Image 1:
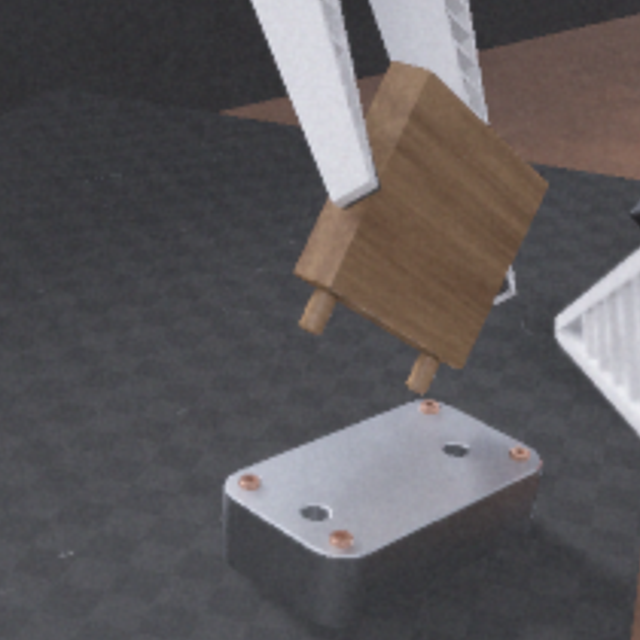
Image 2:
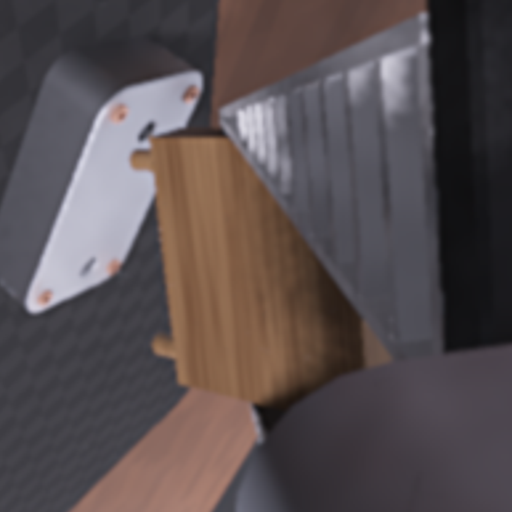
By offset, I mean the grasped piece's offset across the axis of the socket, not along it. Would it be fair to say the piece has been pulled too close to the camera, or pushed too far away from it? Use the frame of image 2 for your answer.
pulled
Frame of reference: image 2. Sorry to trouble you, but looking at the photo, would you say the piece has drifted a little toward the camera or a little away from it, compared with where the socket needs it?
toward
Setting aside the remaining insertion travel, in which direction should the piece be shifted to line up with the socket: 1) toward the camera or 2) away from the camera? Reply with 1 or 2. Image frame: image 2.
2
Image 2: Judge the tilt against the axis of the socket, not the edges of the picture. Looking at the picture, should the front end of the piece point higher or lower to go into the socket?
higher
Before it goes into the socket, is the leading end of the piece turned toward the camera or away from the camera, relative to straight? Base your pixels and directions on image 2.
away
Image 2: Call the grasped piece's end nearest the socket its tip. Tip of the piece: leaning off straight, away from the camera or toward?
Away
